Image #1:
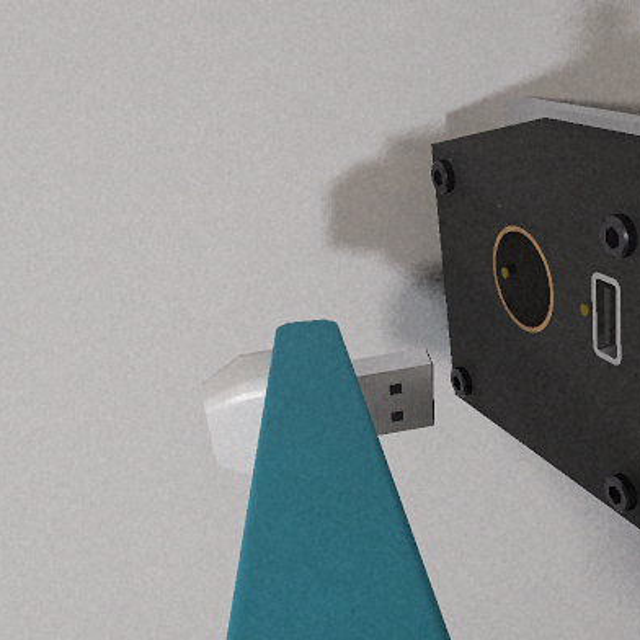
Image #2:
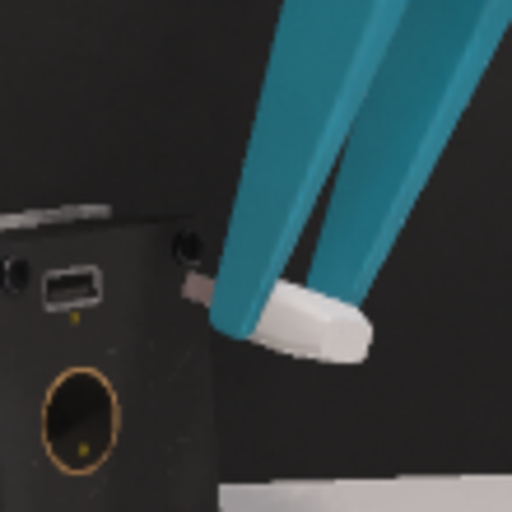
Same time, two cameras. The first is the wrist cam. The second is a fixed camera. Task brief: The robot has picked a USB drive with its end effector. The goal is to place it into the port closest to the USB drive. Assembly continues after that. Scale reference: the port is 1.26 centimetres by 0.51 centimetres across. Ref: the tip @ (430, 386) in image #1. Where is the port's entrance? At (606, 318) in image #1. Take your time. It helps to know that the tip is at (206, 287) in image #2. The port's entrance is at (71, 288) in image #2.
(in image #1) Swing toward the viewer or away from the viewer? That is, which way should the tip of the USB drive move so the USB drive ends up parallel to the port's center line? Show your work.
If it were straight, the USB drive would be seen about 67° from end-on
It's seen about 80° from end-on
Its back end leans 80 - 67 = 13° away from the viewer, so its tip points toward the viewer
=> Away

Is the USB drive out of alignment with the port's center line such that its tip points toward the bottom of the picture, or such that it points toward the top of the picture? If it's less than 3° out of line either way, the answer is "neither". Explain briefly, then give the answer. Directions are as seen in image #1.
Tip at (430, 386)
30 mm back along its center line: (231, 421)
If it were straight, that would be at (241, 447)
The difference has a component of 27.7 px toward the top of the picture
At about 6.97 px/mm, that's 27.7 / 6.97 = 4.0 mm
Its back end leans asin(4.0 / 30) = 8° that way, so its tip points toward the bottom of the picture
=> Down

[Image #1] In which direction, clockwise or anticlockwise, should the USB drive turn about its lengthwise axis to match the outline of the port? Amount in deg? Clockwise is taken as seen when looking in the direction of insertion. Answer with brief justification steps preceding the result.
Across its tip, its midline runs from (429, 355) to (431, 417)
Matched to the port, that would run from (427, 350) to (433, 422)
So it's rolled about 14° clockwise
=> Anticlockwise, 14°
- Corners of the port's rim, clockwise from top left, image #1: (595, 277), (616, 285), (617, 360), (597, 349)
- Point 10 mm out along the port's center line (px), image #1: (553, 335)
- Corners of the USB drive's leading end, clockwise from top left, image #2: (188, 270), (232, 279), (224, 303), (180, 295)
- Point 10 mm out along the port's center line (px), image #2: (110, 289)
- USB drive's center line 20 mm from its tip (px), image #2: (289, 318)
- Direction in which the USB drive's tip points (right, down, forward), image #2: [-0.71, -0.26, 0.66]
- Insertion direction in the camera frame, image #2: [-0.73, -0.01, 0.69]
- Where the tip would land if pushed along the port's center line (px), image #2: (77, 283)
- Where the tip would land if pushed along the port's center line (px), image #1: (609, 329)

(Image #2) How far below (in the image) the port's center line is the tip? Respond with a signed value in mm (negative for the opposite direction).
-0.9
